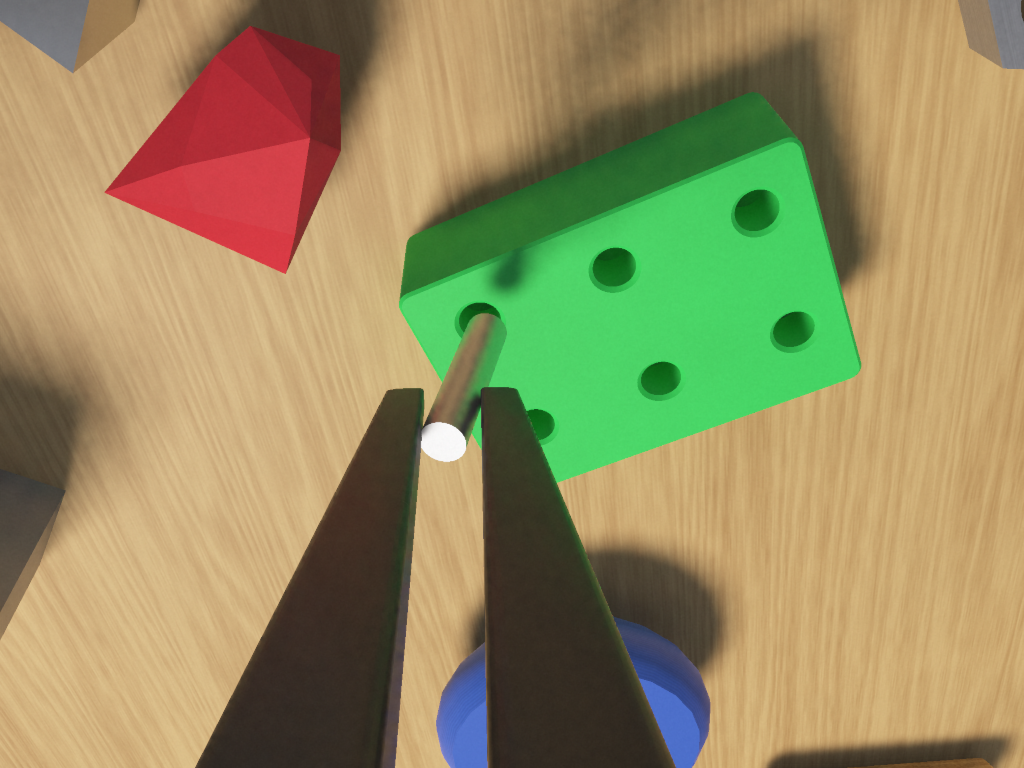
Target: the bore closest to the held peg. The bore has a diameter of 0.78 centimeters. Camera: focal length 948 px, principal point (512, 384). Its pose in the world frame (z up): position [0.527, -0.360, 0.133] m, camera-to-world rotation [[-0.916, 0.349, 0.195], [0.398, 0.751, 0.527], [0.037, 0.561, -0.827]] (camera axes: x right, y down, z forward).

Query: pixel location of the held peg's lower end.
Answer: (487, 331)

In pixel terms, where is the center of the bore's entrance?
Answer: (480, 323)

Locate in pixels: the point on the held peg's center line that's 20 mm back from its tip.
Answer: (461, 395)

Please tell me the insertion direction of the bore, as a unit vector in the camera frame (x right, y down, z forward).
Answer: [-0.04, -0.56, 0.83]

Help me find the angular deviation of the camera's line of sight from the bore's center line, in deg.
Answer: 30.4

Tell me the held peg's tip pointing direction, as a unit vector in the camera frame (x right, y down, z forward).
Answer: [0.18, -0.55, 0.82]

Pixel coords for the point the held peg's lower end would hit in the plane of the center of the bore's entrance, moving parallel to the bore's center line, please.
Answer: (486, 302)

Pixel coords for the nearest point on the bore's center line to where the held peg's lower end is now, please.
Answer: (480, 352)

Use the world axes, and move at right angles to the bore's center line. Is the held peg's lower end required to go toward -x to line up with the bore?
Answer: no

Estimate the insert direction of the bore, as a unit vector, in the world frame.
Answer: [0.00, 0.00, -1.00]

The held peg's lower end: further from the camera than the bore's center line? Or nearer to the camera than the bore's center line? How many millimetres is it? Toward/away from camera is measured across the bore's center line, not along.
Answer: 4.2 mm nearer

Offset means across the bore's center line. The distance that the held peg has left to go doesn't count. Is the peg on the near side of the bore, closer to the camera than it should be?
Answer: Yes

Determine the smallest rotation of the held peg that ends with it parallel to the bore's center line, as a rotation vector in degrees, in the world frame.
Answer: [-5, -11, 0]

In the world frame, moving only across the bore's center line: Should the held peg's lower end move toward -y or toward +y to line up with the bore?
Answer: +y

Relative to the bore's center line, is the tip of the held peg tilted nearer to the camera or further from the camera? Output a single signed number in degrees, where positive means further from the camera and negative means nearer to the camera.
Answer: +0.5

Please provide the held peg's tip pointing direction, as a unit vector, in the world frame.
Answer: [-0.19, 0.09, -0.98]

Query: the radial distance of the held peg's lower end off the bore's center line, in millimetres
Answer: 4.4
